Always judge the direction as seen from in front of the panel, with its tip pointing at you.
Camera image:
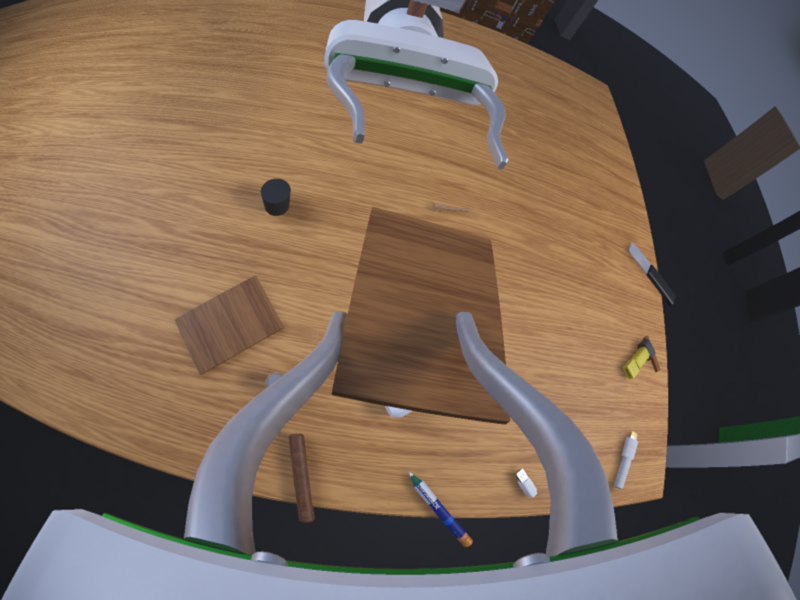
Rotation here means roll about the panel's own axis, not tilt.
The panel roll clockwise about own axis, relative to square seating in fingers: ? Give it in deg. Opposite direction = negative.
-15

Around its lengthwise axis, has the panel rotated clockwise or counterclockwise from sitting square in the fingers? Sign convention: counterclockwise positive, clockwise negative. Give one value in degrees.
15
